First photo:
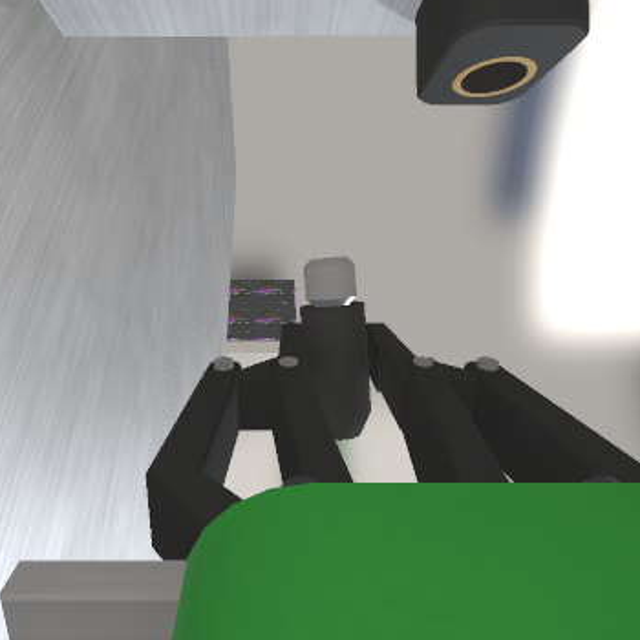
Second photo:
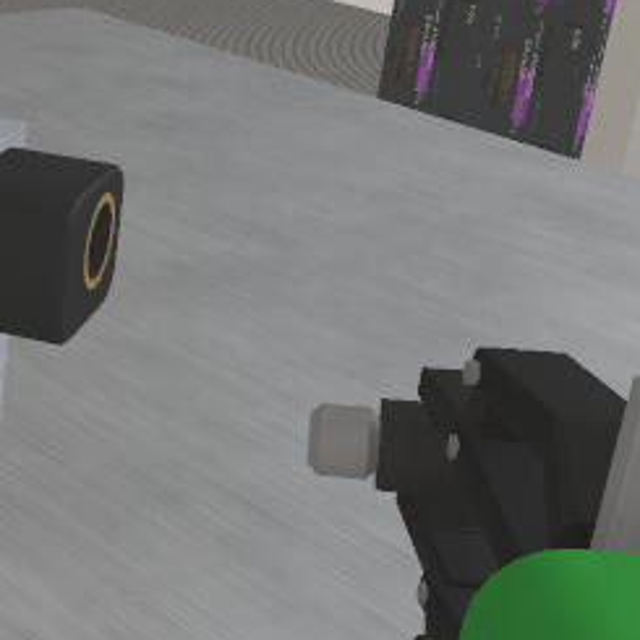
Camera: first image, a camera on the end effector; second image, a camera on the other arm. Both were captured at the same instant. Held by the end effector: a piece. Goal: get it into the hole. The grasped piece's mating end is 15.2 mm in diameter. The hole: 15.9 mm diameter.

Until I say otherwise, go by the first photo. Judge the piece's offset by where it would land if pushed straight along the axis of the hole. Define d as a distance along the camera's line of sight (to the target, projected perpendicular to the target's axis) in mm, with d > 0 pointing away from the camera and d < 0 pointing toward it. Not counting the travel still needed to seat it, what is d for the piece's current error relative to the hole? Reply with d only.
5.6
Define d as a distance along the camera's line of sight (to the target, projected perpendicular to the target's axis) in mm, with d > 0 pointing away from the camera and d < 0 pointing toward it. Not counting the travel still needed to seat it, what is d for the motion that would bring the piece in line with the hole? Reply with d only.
-5.6
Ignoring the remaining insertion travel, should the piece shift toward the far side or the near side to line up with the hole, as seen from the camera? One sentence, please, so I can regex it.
It should shift toward the near side.
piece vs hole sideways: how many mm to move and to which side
44.4 mm, right
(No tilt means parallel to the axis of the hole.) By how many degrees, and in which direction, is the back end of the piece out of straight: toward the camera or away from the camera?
9.0°, away from the camera
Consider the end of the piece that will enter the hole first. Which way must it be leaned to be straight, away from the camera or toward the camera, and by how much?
Away from the camera, 9.0°
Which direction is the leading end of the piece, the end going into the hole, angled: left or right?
left
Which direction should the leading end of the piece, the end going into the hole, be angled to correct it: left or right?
right
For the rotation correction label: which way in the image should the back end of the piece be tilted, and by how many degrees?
Left, 2.3°
